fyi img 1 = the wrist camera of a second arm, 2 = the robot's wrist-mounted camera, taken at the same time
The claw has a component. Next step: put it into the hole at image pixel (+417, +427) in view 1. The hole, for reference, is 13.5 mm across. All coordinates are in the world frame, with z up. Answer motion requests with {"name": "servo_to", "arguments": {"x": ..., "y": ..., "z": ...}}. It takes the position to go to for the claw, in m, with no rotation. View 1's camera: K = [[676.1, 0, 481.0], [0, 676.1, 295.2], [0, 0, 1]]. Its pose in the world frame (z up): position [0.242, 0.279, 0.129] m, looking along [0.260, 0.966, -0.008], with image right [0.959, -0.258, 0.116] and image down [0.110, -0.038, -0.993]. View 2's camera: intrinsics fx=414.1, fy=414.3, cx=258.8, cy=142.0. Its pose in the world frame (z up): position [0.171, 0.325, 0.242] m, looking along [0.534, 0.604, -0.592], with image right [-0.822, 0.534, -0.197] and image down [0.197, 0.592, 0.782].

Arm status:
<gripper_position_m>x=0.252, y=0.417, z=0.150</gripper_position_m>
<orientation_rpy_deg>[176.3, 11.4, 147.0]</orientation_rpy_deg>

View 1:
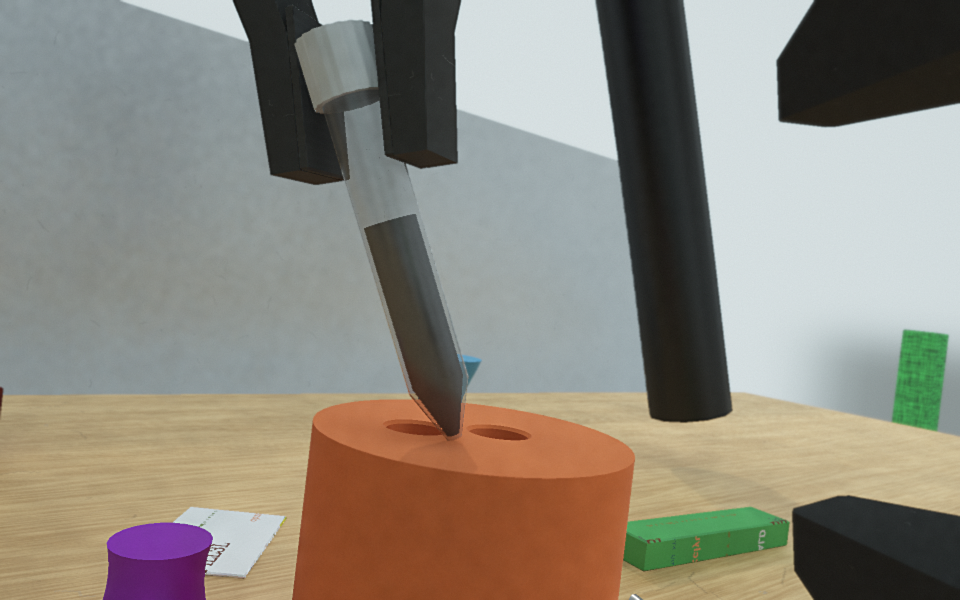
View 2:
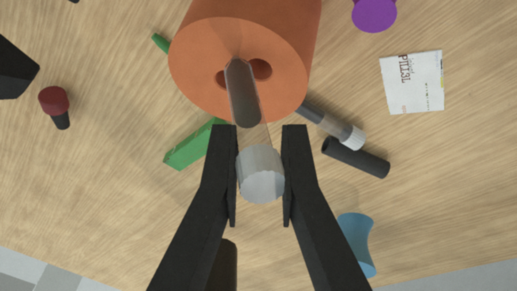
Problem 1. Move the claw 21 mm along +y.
{"name": "servo_to", "arguments": {"x": 0.252, "y": 0.438, "z": 0.150}}

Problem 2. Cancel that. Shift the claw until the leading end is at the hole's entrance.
{"name": "servo_to", "arguments": {"x": 0.246, "y": 0.428, "z": 0.149}}
